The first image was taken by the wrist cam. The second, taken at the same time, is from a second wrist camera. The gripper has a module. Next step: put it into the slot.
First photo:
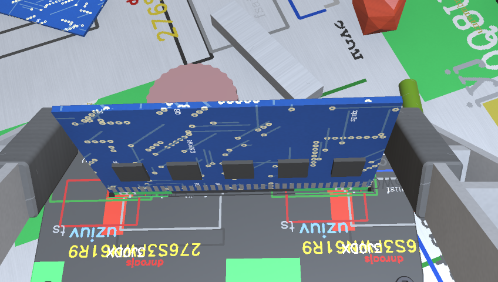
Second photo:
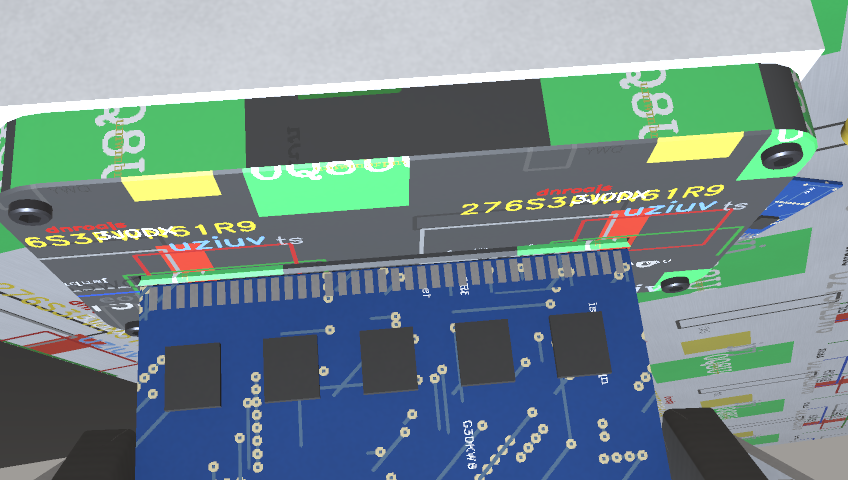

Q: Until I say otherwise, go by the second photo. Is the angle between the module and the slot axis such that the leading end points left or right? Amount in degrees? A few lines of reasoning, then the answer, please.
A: Leading end at x=387, y=268
30 mm back along its center line: x=403, y=469
If it were straight, that would be at x=403, y=469
The difference has a component of 0.3 px left
At about 7.17 px/mm, that's 0.3 / 7.17 = 0.0 mm
Its back end leans asin(0.0 / 30) = 0° that way
Answer: 0°

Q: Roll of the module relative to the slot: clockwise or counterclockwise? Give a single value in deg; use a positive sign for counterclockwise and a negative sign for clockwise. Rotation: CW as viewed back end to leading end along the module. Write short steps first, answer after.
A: Across its leading end, its midline runs from x=151, y=286 to x=617, y=250
Matched to the slot, that would run from x=151, y=286 to x=617, y=250
So it's rolled about 0°
Answer: 0

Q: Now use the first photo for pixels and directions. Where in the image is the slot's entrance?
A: x=238, y=188

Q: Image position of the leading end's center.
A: x=238, y=187

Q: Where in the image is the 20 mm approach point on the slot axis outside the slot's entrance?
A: x=233, y=158

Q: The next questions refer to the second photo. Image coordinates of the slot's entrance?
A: x=387, y=261

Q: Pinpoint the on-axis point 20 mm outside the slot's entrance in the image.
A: x=398, y=390

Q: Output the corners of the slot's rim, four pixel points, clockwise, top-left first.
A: x=138, y=277, x=629, y=238, x=625, y=245, x=143, y=283

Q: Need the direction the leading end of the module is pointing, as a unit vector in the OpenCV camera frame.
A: [-0.09, -0.92, 0.37]

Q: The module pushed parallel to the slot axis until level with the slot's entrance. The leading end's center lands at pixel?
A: x=386, y=261

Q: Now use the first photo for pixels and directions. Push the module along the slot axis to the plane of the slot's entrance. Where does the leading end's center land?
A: x=239, y=189
